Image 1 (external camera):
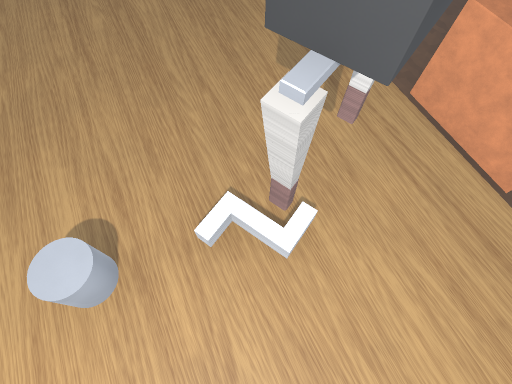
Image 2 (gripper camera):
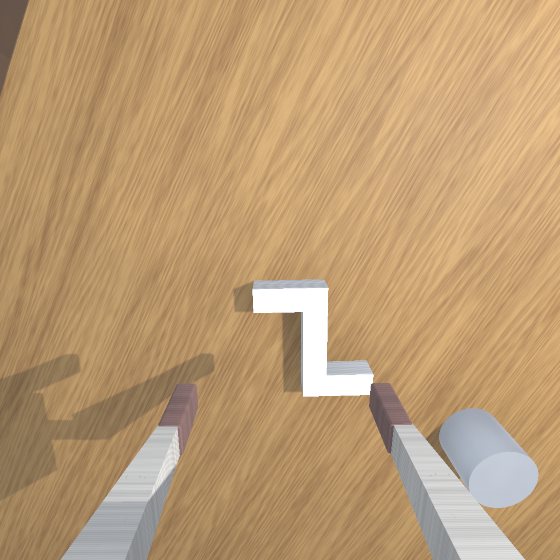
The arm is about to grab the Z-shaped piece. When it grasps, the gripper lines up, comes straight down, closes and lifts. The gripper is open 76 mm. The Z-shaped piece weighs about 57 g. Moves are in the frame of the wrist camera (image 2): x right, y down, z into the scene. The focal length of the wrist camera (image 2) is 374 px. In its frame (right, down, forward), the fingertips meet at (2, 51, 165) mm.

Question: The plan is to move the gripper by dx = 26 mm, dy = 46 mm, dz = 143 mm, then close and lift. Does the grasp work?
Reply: No

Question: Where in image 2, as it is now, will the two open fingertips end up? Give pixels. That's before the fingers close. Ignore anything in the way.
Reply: (267, 398) and (359, 397)

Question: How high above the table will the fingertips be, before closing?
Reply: 7 mm

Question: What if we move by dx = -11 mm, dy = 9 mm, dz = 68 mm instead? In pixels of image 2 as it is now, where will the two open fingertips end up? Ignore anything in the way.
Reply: (204, 376) and (326, 376)

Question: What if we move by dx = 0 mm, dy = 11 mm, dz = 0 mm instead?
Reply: (197, 421) and (369, 420)
